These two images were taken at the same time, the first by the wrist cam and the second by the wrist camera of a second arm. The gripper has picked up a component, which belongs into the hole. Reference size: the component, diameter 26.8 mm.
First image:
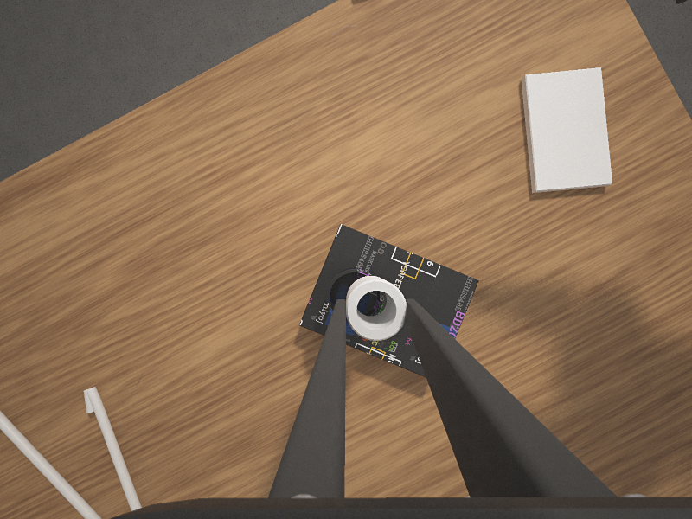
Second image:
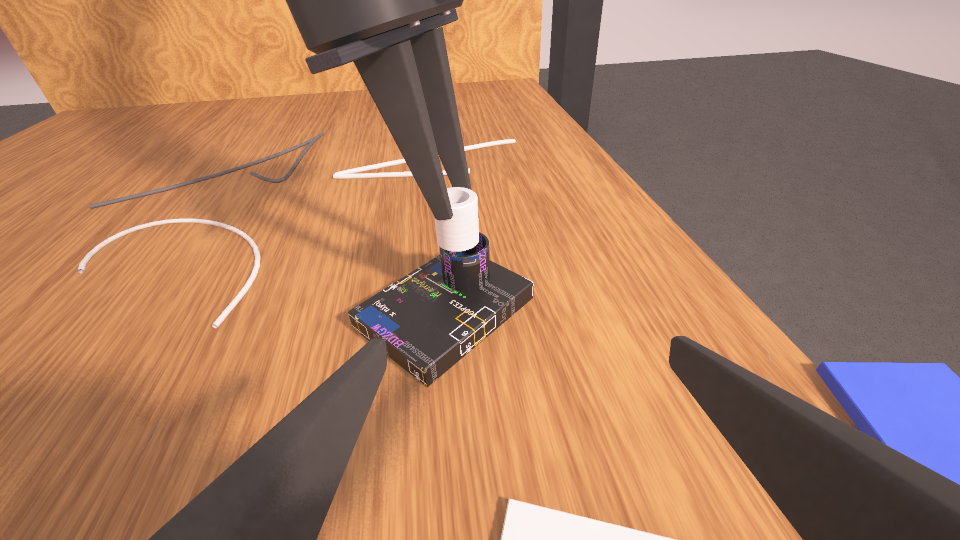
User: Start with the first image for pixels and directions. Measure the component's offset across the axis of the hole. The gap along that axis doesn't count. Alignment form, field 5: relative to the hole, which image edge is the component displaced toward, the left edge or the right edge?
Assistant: Right edge
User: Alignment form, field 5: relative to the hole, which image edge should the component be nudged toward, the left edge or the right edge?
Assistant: Left edge
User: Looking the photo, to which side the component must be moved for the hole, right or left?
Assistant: Left
